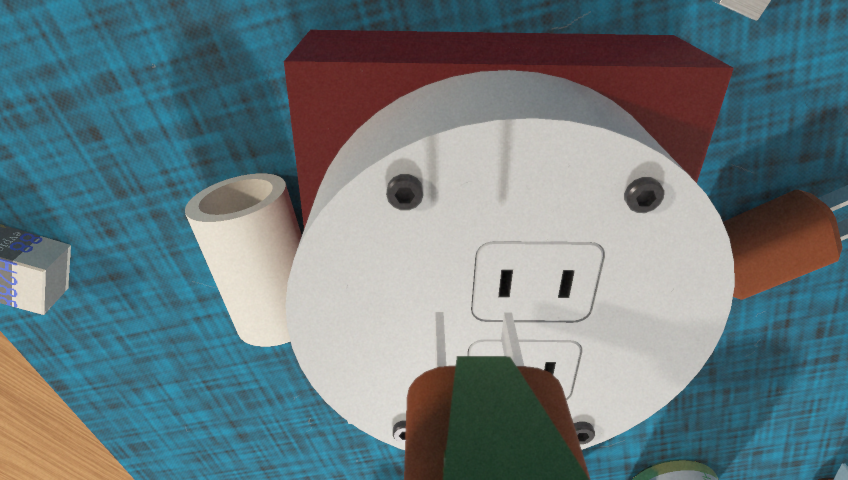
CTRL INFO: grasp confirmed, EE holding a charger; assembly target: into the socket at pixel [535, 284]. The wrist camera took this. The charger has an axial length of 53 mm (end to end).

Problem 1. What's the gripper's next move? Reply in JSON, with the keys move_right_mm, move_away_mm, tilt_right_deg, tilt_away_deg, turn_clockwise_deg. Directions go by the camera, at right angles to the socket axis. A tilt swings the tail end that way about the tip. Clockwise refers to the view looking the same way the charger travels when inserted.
{"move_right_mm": 13.8, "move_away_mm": 3.6, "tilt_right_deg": 0, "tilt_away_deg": 2, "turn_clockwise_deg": 0}

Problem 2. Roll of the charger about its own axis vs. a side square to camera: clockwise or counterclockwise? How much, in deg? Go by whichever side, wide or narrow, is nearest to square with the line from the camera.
9° clockwise
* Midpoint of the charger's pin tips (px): [472, 324]
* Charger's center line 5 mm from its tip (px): [474, 342]
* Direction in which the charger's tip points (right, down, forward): [0.00, -0.51, 0.86]
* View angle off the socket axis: 39°
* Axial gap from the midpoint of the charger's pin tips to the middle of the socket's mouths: 12.8 mm
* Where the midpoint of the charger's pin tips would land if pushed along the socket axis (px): [467, 283]
